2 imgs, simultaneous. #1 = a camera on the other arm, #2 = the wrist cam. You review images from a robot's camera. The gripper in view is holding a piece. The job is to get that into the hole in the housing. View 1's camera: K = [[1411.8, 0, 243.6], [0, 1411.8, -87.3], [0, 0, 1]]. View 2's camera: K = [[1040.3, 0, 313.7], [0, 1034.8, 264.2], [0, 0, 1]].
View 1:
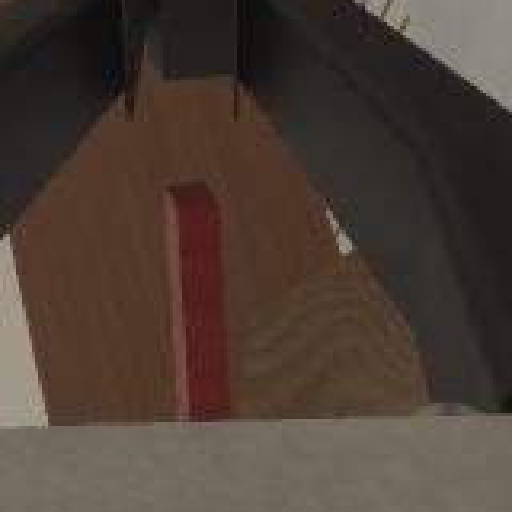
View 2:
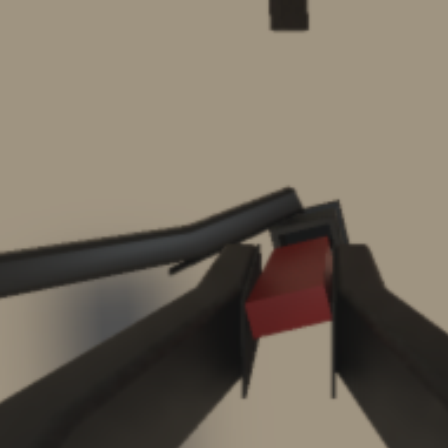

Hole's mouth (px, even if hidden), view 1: (191, 68)
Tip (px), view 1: (190, 194)
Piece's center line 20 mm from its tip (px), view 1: (199, 333)
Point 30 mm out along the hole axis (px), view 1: (203, 278)
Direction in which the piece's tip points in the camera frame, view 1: [-0.05, -1.00, -0.08]
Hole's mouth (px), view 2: (306, 241)
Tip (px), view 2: (303, 254)
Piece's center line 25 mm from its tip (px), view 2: (299, 268)
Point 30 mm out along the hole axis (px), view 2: (302, 255)
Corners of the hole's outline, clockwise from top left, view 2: (277, 235), (329, 223), (334, 247), (283, 259)
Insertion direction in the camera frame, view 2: [0.02, -0.12, 0.99]
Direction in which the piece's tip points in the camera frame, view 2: [0.02, -0.12, 0.99]
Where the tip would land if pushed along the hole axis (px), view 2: (305, 246)
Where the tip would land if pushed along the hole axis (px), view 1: (183, 69)
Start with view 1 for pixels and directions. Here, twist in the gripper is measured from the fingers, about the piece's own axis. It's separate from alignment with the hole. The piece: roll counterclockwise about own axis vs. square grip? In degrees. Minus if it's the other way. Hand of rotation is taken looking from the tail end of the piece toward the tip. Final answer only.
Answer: 13.6
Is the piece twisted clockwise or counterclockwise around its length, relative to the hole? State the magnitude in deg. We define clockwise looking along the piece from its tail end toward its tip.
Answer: 0.0°
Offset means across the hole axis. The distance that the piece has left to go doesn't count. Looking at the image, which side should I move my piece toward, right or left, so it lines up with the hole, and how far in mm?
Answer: Right, 1 mm
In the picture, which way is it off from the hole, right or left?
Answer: left
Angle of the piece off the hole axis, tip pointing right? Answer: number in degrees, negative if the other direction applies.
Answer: 0.0
